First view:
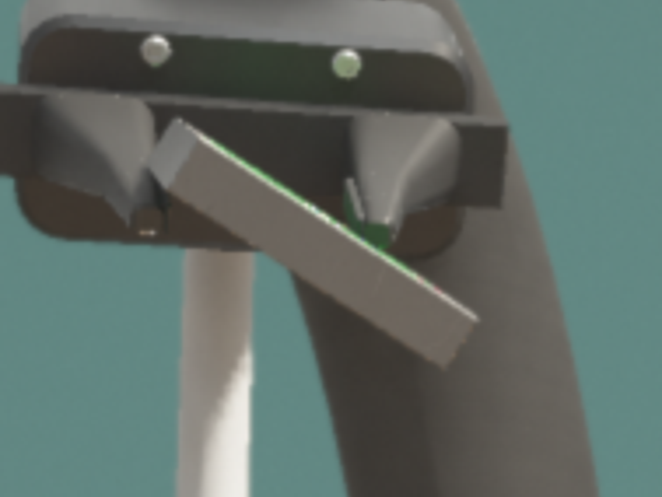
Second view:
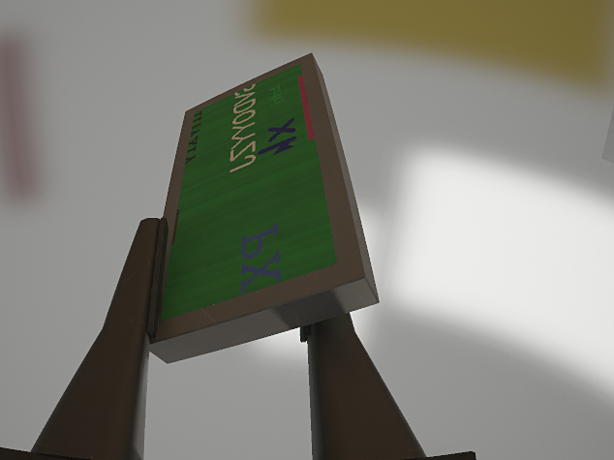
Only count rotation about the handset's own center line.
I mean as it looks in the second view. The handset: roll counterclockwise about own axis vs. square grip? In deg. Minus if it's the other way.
30
